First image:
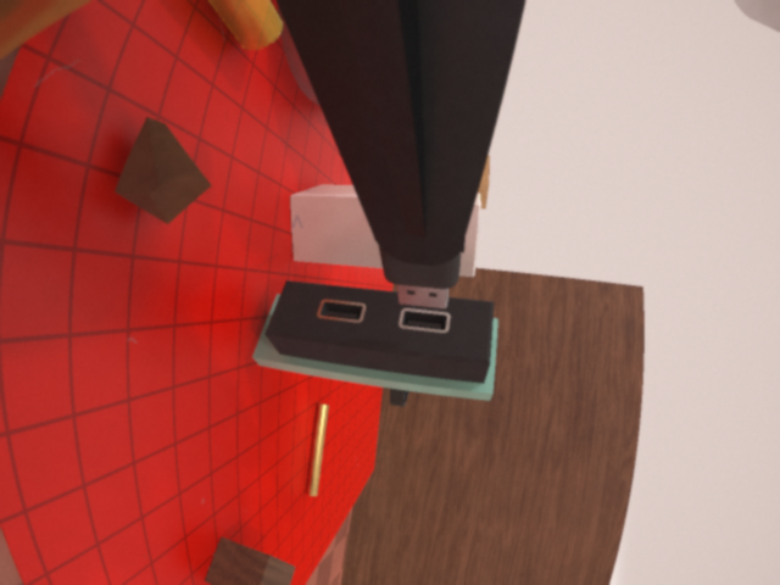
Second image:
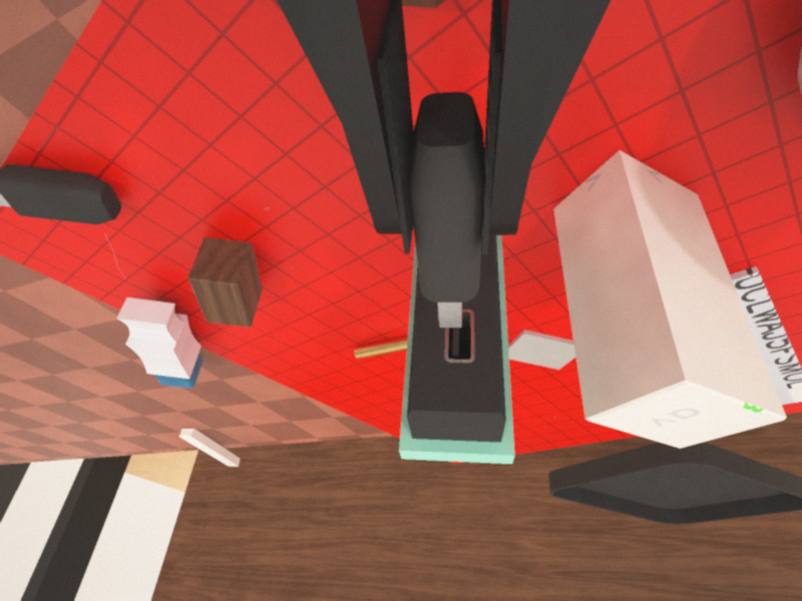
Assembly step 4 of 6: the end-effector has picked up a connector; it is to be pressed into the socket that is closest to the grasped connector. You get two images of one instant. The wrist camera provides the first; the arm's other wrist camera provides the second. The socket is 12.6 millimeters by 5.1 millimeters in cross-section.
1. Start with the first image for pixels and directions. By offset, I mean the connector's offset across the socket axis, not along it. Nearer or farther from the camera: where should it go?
farther
